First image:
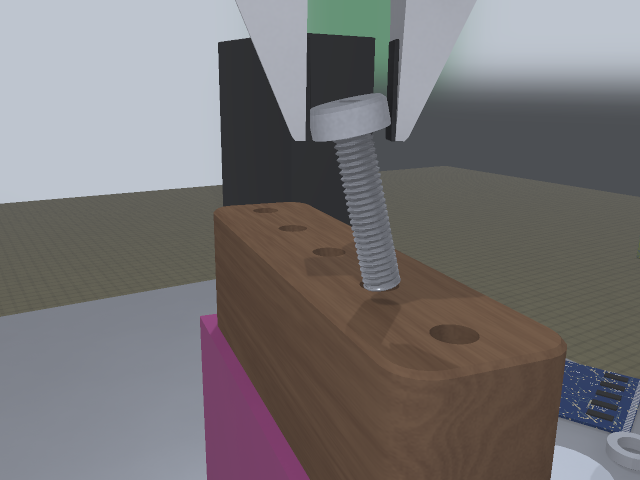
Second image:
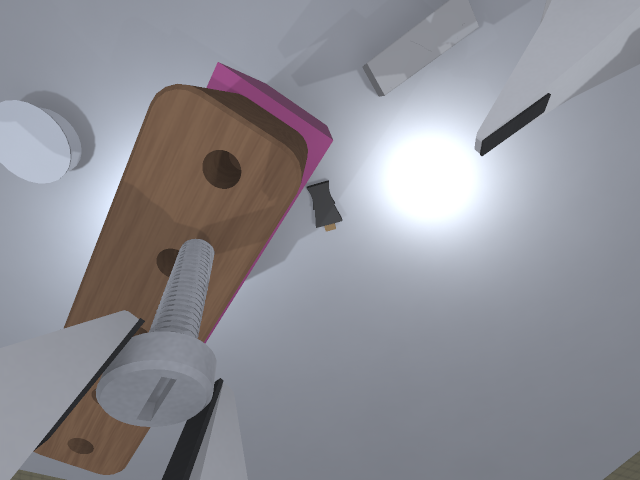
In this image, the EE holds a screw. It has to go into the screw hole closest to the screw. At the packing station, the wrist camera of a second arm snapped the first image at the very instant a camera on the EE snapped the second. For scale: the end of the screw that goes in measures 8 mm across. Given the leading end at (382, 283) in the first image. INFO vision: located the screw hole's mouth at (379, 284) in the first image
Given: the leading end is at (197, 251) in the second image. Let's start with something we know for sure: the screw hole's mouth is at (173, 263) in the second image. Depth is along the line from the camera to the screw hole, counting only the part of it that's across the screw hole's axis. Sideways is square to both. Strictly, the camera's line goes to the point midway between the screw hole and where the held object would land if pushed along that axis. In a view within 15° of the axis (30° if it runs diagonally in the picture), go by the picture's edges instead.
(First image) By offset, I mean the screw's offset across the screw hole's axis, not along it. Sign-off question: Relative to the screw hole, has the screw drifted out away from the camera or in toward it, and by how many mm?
In toward the camera, 10 mm

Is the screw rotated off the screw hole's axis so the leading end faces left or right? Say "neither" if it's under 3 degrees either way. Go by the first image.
right
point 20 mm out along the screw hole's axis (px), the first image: (382, 197)
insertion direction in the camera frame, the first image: [-0.01, 0.97, 0.25]
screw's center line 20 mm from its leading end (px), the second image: (181, 310)
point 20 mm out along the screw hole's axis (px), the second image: (130, 310)
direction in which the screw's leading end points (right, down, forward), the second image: [-0.18, -0.52, 0.83]
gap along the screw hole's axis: 4 mm
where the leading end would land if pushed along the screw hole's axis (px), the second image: (202, 245)
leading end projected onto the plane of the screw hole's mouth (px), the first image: (381, 300)
